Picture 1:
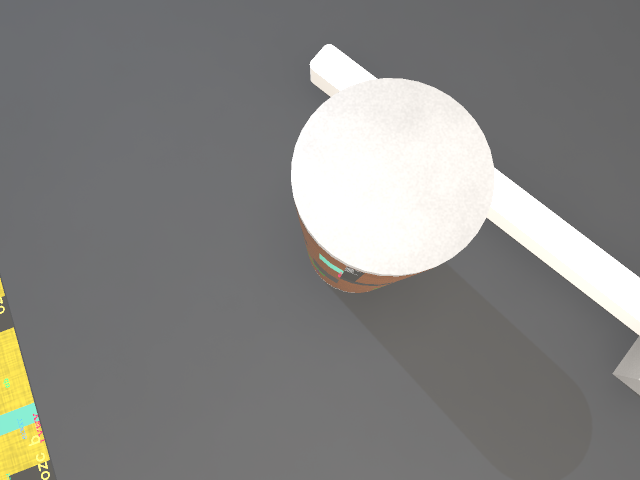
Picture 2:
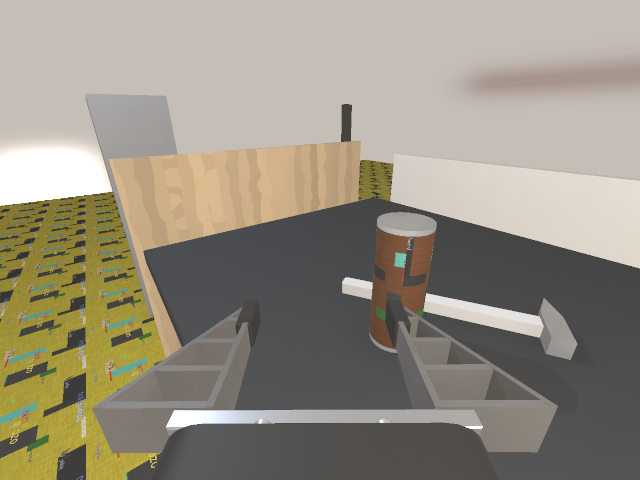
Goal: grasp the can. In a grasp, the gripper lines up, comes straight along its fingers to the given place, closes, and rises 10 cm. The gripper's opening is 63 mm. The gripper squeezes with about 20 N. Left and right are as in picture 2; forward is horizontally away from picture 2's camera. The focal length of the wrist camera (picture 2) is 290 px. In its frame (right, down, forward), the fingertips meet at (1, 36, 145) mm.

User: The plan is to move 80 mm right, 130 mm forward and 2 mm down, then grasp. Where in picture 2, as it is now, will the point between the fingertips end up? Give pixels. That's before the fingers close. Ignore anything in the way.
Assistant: (409, 224)

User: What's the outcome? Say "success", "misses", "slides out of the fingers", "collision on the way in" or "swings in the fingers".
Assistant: success
